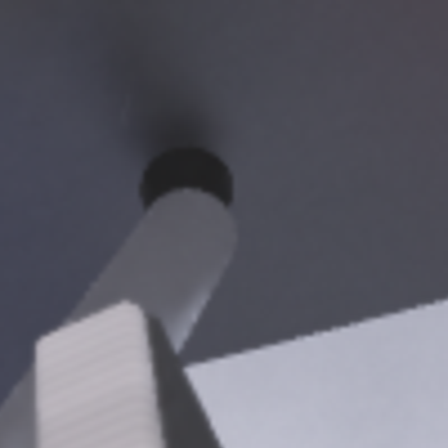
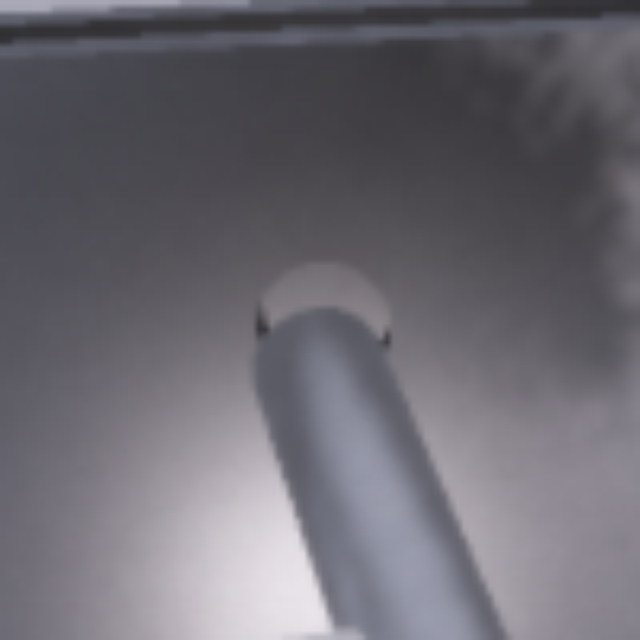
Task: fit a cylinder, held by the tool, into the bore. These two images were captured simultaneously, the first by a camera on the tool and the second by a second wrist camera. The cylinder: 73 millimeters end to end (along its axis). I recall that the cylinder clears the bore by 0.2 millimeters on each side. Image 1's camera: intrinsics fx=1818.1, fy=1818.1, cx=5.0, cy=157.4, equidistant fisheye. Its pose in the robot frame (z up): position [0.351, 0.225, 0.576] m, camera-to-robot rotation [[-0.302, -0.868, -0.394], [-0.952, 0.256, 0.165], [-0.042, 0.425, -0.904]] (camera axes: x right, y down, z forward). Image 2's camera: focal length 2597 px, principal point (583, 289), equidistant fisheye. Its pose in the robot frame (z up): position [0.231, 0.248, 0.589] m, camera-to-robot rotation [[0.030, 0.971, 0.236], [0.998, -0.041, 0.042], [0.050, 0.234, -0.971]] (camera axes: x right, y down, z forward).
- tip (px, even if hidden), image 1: (191, 232)
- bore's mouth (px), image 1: (186, 189)
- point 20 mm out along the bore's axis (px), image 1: (197, 290)
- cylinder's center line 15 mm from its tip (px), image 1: (155, 287)
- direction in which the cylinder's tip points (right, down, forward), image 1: [0.30, -0.27, 0.91]
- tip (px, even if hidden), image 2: (317, 364)
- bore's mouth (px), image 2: (323, 328)
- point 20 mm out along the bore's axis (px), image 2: (308, 410)
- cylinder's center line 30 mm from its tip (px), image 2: (409, 609)
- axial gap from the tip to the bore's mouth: 9.2 mm
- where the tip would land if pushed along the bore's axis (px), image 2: (323, 329)
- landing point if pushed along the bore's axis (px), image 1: (186, 188)
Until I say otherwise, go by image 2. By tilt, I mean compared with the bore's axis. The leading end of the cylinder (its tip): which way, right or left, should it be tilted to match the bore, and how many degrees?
Right, 12°
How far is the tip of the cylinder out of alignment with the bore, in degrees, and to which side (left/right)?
12 degrees, left
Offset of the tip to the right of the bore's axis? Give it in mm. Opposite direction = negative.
0.0
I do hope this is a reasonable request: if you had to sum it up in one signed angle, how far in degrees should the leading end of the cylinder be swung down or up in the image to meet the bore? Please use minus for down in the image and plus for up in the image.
-12°
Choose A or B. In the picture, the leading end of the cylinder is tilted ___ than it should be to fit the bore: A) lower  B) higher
B
